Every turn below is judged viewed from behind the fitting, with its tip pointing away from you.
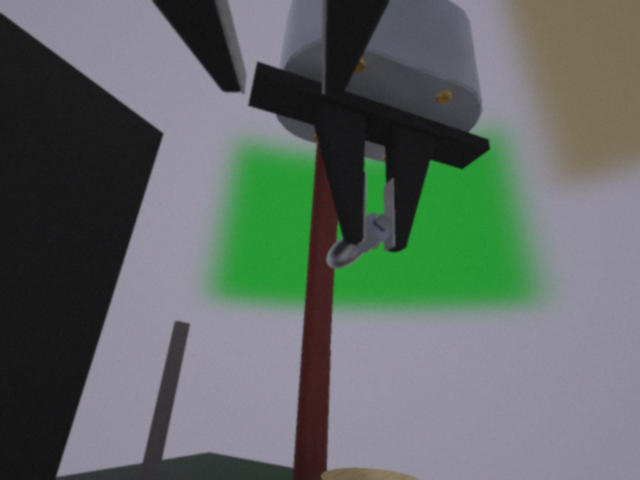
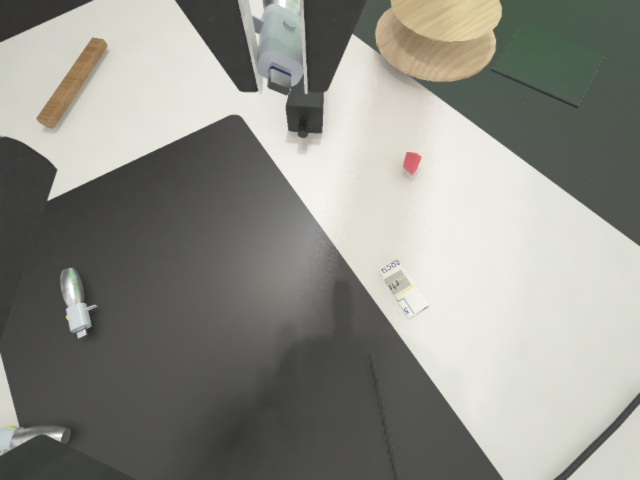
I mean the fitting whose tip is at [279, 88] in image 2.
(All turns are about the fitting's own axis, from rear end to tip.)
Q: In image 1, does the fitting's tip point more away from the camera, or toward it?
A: Toward

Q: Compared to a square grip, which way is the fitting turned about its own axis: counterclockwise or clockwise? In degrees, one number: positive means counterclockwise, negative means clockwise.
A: +29
